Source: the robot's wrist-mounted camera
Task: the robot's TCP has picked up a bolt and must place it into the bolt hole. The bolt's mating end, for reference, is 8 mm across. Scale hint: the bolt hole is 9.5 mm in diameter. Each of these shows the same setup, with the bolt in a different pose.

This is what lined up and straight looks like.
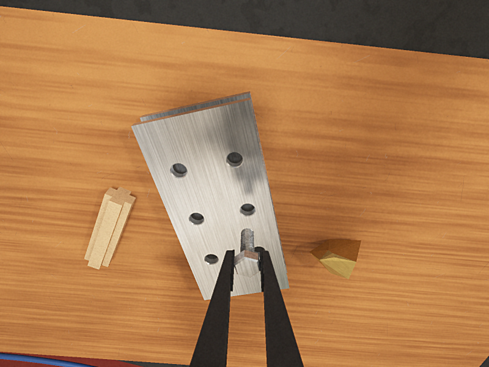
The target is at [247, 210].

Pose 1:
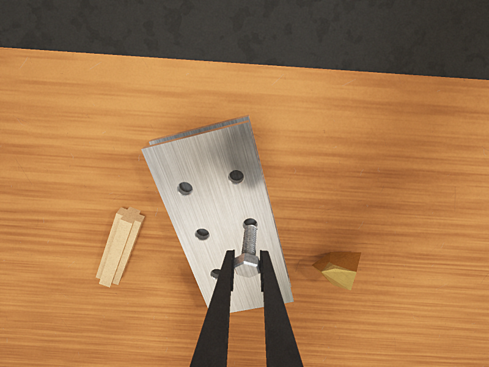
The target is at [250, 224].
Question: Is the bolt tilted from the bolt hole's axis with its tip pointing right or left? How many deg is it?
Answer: 5° right
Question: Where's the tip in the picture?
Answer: [251, 229]
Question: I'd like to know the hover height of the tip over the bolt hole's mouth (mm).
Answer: 29.7

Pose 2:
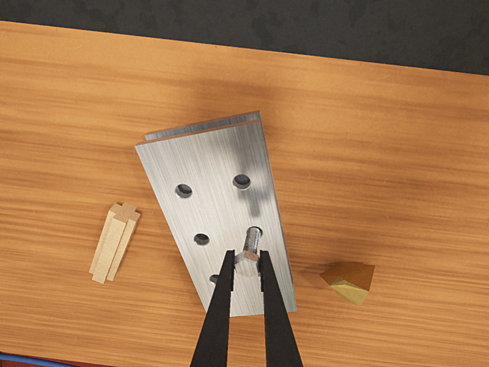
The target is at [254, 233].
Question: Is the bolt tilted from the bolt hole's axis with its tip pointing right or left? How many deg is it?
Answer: 5° right
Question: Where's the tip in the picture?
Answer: [253, 232]
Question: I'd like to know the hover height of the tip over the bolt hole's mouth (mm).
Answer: 9.1

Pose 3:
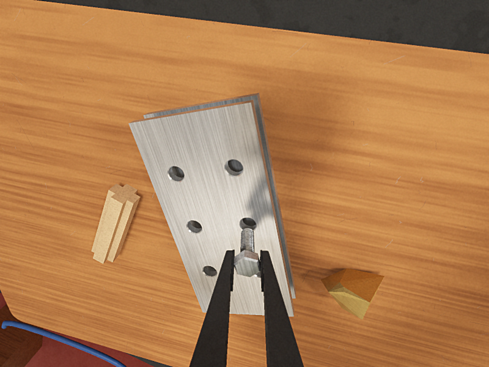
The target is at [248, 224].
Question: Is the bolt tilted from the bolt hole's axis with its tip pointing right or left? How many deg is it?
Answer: 12° left
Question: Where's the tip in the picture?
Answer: [247, 233]
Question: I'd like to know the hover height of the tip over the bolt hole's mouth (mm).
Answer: 2.8

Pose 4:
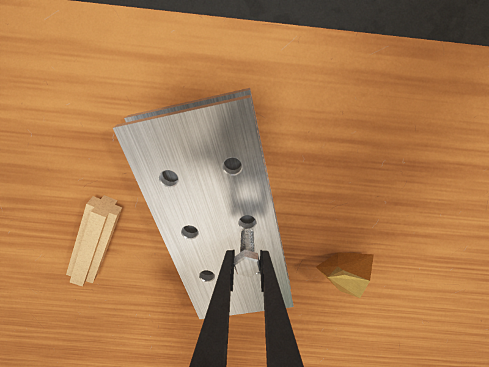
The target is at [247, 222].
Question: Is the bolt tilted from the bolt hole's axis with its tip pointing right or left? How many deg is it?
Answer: 0°
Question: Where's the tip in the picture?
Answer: [247, 233]
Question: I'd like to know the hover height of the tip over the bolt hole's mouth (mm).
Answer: 1.2

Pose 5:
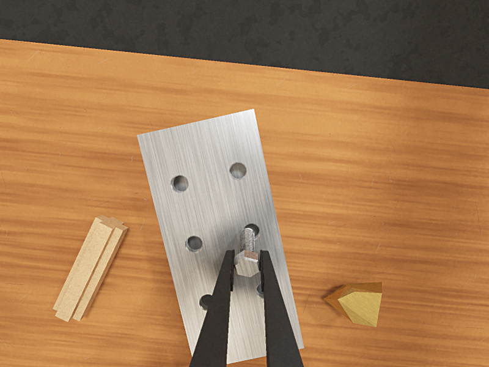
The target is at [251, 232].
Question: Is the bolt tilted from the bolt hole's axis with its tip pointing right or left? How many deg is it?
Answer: 1° right
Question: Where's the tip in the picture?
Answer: [247, 233]
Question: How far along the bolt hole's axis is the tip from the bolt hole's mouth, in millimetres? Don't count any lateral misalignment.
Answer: Can't tell exactly from nearly end-on: probably 0 to 16 mm. A look from the side would help.

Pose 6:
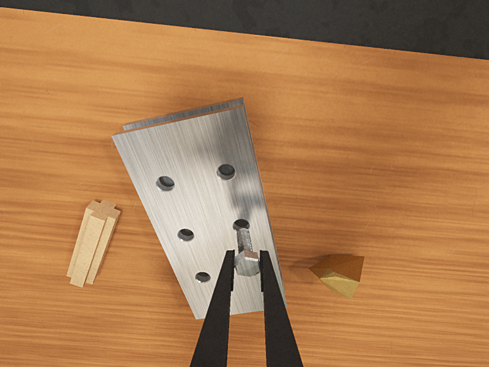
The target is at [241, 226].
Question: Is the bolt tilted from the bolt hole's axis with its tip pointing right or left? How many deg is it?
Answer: 6° left
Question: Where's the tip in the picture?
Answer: [243, 233]
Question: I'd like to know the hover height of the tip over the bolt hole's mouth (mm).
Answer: 5.5

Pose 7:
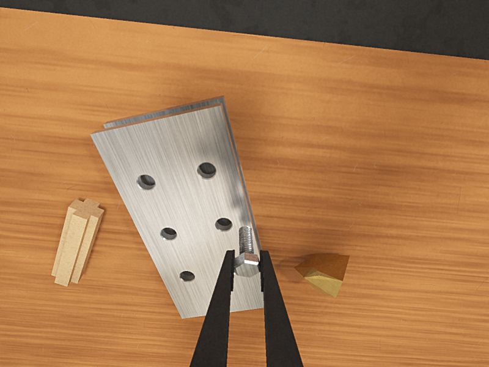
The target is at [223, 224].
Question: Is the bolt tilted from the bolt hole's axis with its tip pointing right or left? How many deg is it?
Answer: 3° left
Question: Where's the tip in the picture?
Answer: [245, 230]
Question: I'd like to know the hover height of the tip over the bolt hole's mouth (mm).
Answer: 5.3
